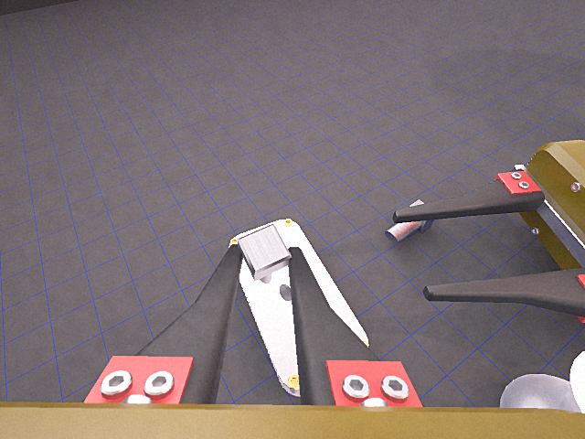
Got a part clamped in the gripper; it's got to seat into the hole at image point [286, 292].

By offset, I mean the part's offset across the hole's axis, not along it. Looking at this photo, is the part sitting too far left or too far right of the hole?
It's sitting too far left.
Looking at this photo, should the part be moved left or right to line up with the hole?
It should be moved right.
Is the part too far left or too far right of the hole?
left
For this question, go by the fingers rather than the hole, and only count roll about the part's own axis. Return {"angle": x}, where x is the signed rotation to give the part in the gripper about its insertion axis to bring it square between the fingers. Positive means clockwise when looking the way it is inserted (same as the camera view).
{"angle": 28}
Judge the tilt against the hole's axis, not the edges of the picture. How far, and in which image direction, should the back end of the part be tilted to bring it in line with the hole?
4° to the left
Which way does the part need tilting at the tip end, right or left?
Right
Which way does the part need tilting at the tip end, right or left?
Right
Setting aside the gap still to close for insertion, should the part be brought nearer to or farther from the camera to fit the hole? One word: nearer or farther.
farther
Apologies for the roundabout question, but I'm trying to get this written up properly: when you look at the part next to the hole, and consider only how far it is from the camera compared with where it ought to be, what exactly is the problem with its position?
It's too close to the camera
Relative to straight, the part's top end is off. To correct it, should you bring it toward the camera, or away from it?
away
